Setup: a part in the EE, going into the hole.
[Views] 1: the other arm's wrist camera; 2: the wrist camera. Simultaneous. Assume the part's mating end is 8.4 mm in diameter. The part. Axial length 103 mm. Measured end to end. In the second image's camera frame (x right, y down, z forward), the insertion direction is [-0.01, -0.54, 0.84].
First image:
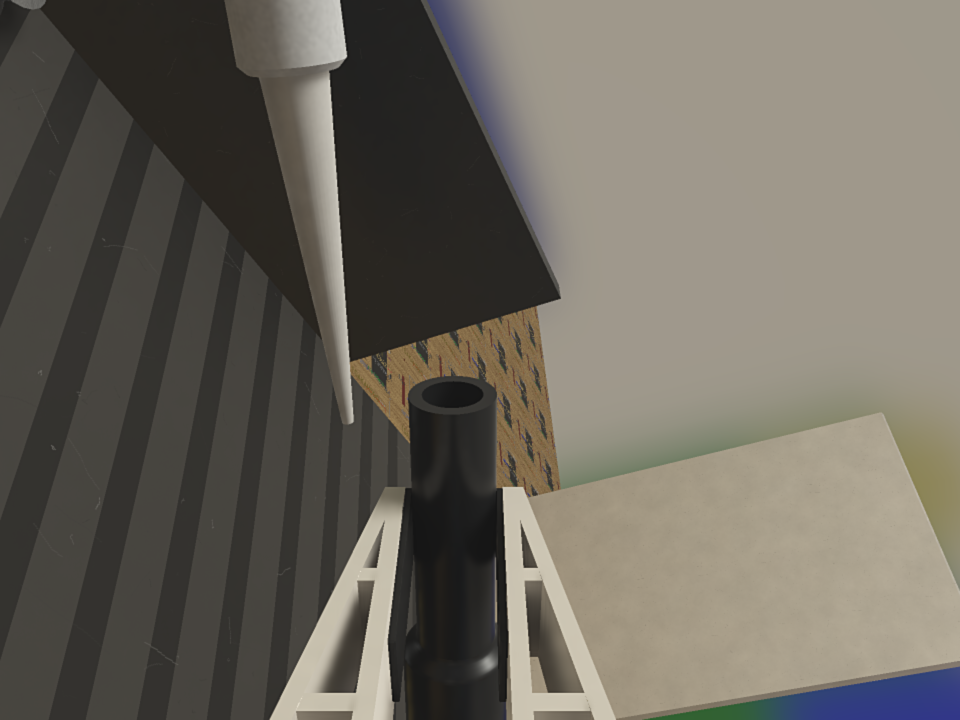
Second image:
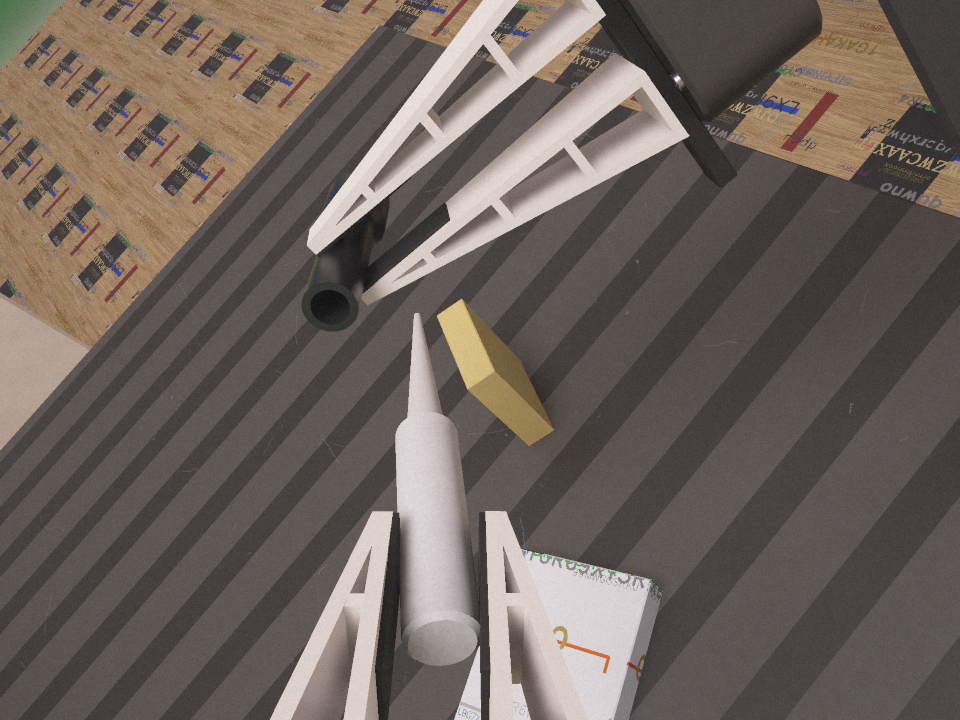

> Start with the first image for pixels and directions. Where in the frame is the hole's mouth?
(452, 394)

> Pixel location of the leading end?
(347, 421)

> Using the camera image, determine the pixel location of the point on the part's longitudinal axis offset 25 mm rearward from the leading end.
(323, 260)

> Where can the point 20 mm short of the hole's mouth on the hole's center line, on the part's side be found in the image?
(451, 280)

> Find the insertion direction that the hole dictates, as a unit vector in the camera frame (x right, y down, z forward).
[0.00, 0.92, 0.40]

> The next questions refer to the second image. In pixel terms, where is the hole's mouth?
(330, 307)

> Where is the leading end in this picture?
(417, 315)

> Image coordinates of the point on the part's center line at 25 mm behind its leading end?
(421, 369)

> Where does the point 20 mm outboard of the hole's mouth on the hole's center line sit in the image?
(319, 347)

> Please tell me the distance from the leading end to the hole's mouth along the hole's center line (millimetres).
4.1 mm

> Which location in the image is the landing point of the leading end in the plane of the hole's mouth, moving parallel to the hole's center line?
(417, 307)

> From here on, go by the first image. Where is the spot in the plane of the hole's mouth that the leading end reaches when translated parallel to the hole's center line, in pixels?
(349, 445)

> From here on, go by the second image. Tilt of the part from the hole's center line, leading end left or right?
Left

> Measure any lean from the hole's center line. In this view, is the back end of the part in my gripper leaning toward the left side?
No

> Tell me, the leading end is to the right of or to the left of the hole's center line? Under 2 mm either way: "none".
Right

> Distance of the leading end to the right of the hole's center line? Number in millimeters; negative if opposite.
22.5

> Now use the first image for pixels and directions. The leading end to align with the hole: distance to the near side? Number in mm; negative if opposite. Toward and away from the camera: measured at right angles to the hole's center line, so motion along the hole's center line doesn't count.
-16.1

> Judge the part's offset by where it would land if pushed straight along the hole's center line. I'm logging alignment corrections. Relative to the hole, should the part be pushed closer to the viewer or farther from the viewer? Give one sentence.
It should be pushed farther from the viewer.
